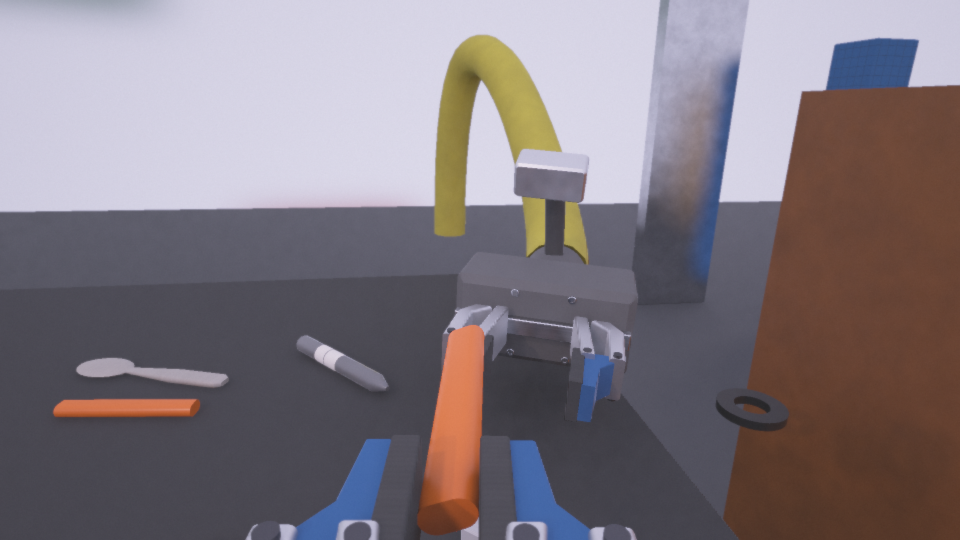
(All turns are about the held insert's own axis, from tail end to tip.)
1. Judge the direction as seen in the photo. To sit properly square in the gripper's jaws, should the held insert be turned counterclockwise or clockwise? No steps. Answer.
Clockwise
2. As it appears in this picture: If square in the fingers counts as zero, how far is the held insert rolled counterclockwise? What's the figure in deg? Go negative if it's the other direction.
20
